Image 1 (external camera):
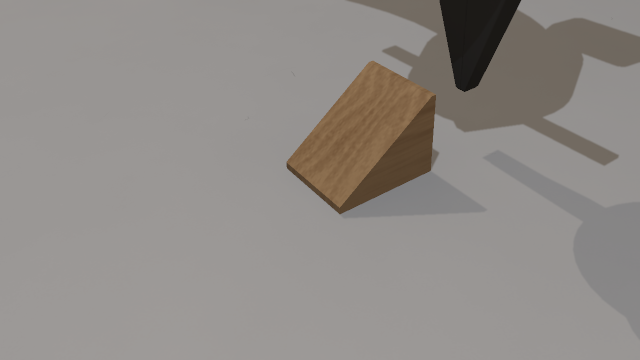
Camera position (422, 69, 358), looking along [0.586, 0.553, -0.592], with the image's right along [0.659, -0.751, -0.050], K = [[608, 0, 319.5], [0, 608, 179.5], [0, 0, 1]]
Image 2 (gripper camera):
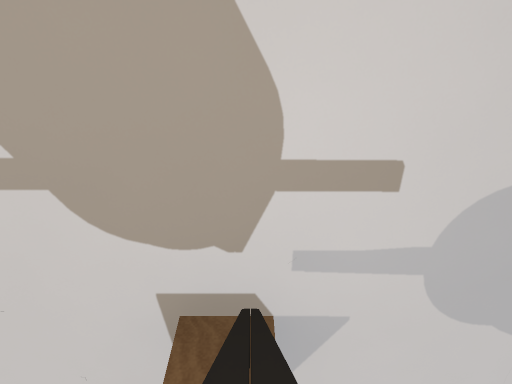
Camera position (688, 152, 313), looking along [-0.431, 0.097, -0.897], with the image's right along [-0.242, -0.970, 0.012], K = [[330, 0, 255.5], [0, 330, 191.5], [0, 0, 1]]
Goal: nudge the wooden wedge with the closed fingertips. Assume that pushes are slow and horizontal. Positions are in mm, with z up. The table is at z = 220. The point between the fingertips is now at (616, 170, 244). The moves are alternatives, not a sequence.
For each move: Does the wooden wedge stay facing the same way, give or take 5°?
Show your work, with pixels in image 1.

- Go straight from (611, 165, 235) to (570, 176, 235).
Center of mass: (370, 139)
Path: (471, 116) to (385, 154)
Looking along the push, its line passes 16 mm left of the center of mass.
Pushing on the left turns it clockwise.
Answer: No

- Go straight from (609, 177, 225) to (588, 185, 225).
Center of mass: (370, 139)
Path: (439, 131) to (392, 147)
The line of the push goes through the center of mass.
That leaves almost no lever to turn it.
Answer: Yes

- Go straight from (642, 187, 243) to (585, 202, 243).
Center of mass: (370, 139)
Path: (463, 55) to (353, 98)
Looking along the push, its line passes 14 mm right of the center of mass.
Pushing on the right turns it counterclockwise.
Answer: No
